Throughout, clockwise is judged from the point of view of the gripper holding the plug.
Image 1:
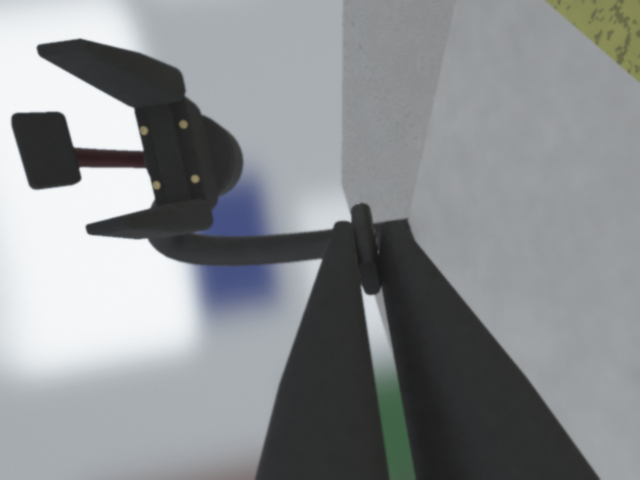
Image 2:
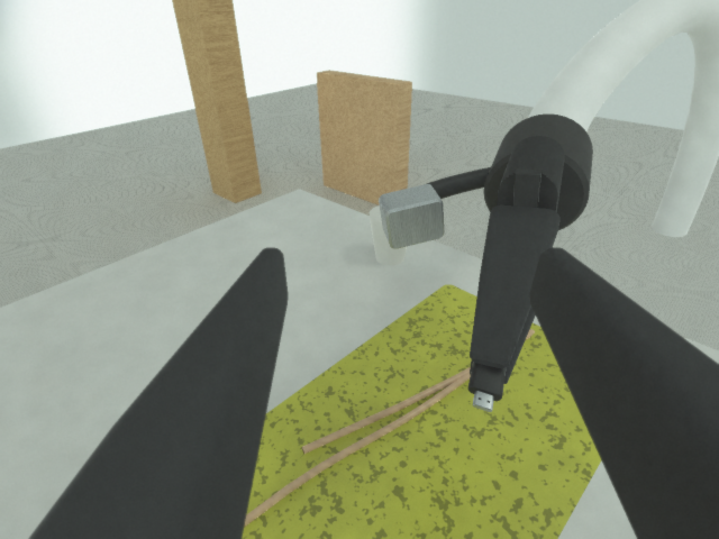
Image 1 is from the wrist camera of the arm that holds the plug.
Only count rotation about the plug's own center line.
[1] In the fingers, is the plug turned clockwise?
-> no

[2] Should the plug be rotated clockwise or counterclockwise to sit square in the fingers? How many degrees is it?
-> clockwise, 14°

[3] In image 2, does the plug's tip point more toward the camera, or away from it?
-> toward
